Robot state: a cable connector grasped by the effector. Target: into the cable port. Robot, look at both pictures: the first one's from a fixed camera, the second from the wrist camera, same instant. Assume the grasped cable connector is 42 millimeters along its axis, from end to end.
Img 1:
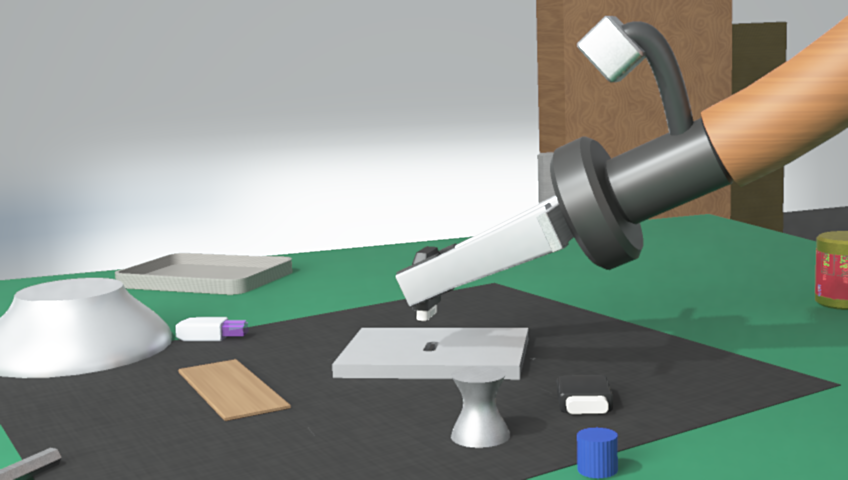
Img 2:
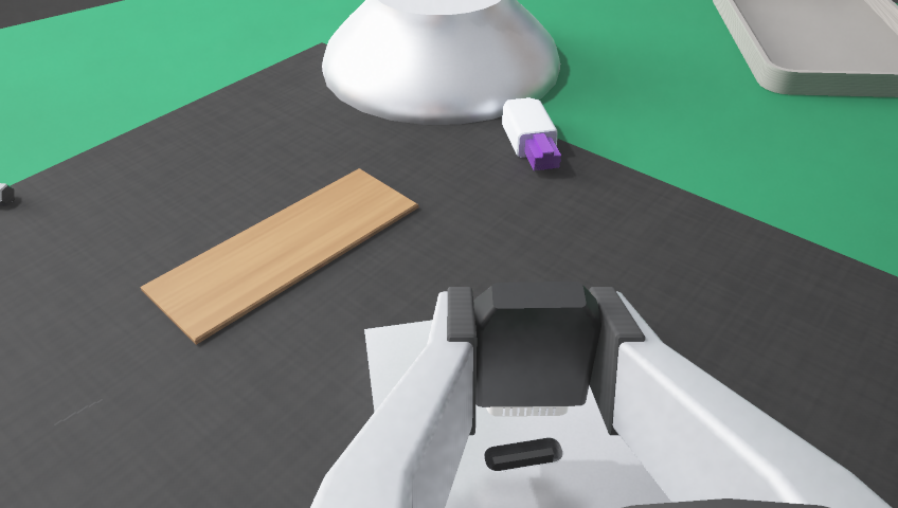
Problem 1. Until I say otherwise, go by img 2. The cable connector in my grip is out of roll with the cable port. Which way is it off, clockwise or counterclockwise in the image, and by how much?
Clockwise, by 10°.

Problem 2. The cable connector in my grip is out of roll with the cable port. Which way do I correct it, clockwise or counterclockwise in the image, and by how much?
Counterclockwise, by 10°.

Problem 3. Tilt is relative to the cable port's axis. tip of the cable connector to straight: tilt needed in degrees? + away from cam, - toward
-3°

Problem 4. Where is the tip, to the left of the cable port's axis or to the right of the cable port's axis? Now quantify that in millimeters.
Left, 0.5 mm

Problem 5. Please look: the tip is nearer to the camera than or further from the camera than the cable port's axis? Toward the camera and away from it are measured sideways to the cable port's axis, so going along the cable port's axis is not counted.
Further

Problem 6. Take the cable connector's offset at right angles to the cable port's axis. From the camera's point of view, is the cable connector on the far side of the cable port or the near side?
The far side
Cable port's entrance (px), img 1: (431, 346)
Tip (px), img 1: (426, 315)
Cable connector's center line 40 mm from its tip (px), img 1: (426, 253)
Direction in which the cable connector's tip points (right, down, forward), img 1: [0.00, 0.98, 0.21]
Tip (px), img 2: (527, 404)
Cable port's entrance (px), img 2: (523, 454)
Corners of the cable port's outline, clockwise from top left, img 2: (482, 448), (557, 436), (565, 460), (488, 472)
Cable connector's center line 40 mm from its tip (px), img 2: (537, 301)
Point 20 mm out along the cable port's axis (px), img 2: (528, 410)
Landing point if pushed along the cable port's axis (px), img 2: (522, 448)
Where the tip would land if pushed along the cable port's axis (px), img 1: (428, 346)

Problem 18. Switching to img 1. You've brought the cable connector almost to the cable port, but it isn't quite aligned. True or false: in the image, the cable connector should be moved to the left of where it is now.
False

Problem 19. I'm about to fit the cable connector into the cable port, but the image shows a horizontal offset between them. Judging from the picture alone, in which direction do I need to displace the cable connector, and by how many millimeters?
Right, 1.9 mm.
